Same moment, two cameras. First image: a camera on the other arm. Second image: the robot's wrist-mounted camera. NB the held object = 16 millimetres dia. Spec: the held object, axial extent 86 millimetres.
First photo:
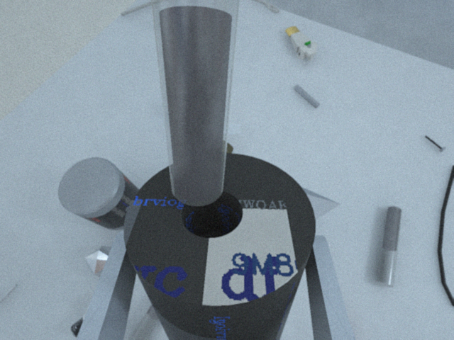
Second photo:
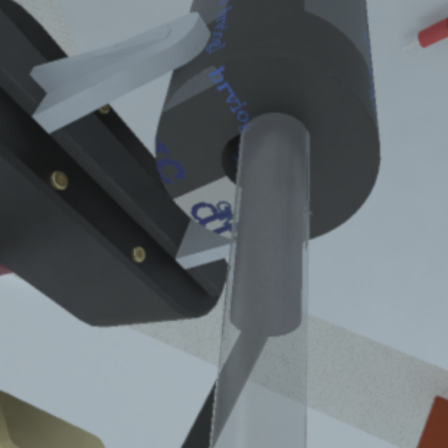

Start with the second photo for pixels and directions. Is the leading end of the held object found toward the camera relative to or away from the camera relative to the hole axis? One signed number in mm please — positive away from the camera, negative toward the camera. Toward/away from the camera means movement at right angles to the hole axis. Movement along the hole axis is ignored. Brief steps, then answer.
The second photo: leading end at [275, 139], hole at [257, 163]
The first photo: leading end at [197, 188], hole at [212, 211]
Let g be the gap along the axis, d the offset away from the second photo's camera, and s the offset to the right in the second photo
s ≈ 3.8 mm
In the second photo it looks -5.7 mm out along the axis: 0.62 g + 0.78 d - 0.02 s = -5.7
In the first photo it looks 7.7 mm out along the axis: 0.65 g - 0.51 d + 0.57 s = 7.7
Solving: g = 1.8 mm, d = -8.6 mm
Answer: -8.6

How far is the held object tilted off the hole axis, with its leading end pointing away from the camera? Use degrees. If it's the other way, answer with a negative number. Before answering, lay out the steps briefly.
If it were straight, the held object would be seen about 36° from end-on
It's seen about 41° from end-on
Its rear end leans 41 - 36 = 5° away from the camera, so its leading end points toward the camera
Answer: -5

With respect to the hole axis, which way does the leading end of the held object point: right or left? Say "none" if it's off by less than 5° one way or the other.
none
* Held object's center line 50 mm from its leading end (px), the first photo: [196, 4]
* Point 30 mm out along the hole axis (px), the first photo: [204, 123]
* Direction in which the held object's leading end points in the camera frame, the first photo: [-0.07, 0.73, 0.68]
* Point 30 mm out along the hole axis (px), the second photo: [248, 253]
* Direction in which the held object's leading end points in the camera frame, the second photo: [0.05, -0.88, 0.48]
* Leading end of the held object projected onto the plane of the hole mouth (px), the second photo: [275, 134]
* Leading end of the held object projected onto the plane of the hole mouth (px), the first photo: [198, 192]
